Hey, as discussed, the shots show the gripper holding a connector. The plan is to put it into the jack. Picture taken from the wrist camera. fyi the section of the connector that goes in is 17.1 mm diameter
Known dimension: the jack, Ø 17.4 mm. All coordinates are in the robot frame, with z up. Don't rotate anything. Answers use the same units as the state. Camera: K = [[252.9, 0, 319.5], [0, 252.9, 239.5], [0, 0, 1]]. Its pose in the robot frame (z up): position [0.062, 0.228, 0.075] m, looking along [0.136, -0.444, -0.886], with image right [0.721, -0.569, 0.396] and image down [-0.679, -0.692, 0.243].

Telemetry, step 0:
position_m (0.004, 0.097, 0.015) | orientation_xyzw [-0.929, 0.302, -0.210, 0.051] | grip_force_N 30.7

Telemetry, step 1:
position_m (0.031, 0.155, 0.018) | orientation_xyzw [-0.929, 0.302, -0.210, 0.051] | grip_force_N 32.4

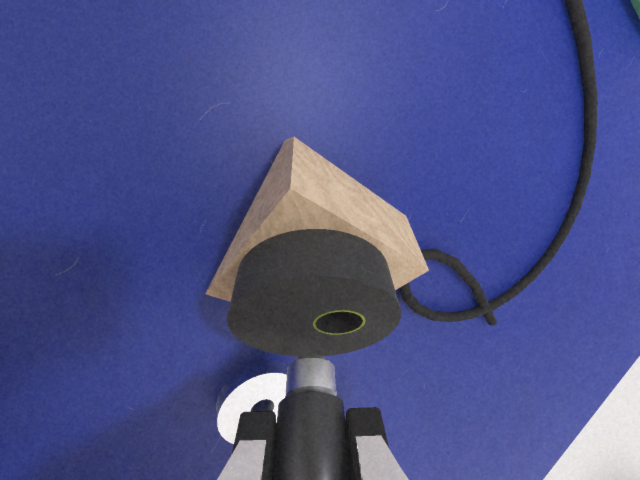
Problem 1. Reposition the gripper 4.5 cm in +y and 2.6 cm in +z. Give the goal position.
(0.031, 0.200, 0.044)
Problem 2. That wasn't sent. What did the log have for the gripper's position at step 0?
(0.004, 0.097, 0.015)
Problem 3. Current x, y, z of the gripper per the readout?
(0.031, 0.155, 0.018)
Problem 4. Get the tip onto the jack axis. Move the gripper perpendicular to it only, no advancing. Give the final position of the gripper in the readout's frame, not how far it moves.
(0.043, 0.157, 0.027)
